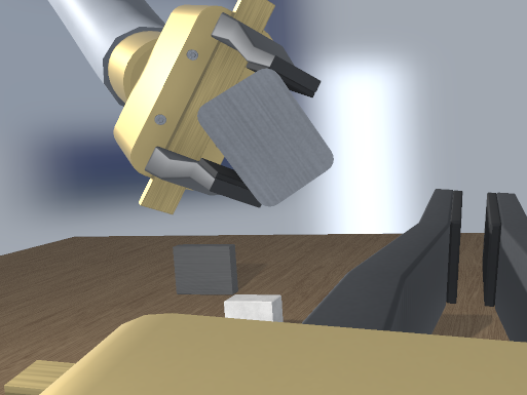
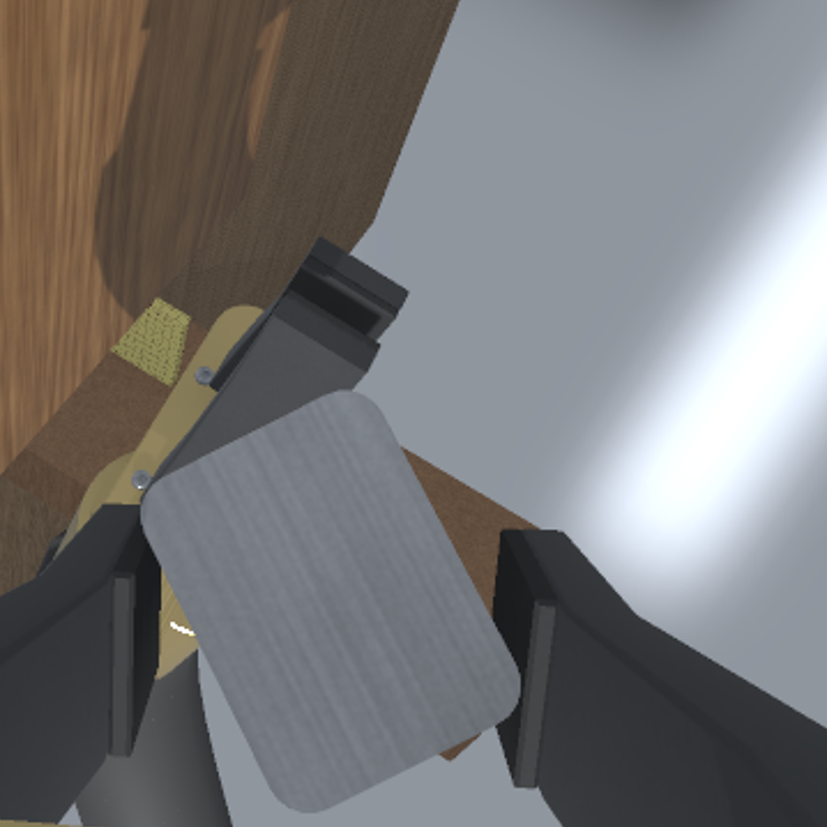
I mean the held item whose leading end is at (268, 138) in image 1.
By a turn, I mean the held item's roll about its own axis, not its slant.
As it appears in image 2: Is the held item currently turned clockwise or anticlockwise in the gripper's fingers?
anticlockwise
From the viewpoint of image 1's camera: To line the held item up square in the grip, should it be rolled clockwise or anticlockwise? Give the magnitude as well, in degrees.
anticlockwise, 30 degrees
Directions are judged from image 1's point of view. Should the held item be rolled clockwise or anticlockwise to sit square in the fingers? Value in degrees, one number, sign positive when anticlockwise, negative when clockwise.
30
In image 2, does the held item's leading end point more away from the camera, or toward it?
away
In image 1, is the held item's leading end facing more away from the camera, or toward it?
toward
